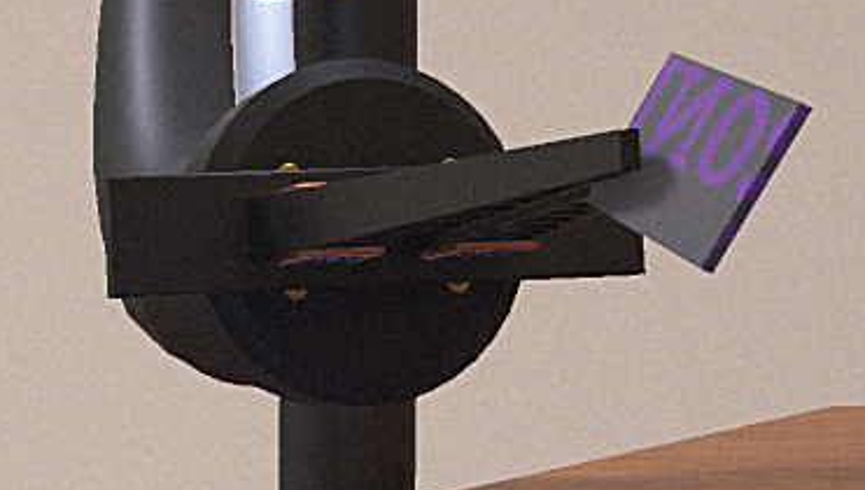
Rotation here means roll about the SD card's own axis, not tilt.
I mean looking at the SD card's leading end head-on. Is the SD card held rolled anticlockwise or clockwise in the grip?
clockwise
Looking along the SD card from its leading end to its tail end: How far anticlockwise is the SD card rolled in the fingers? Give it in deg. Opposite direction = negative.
-25
